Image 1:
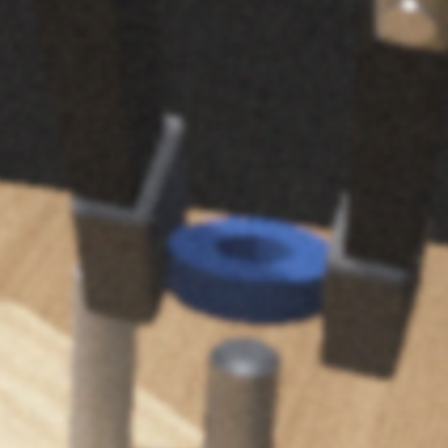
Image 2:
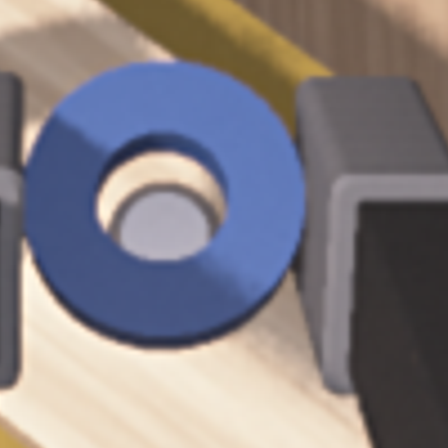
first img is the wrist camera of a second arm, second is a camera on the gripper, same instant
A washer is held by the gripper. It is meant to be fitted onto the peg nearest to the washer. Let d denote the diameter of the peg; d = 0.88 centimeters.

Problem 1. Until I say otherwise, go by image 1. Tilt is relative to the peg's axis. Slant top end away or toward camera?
toward
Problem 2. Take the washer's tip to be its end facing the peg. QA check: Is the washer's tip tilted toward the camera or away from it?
The tip is tilted 4° toward the camera.
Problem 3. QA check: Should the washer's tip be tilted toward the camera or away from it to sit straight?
The tip should be tilted 4° away from the camera.
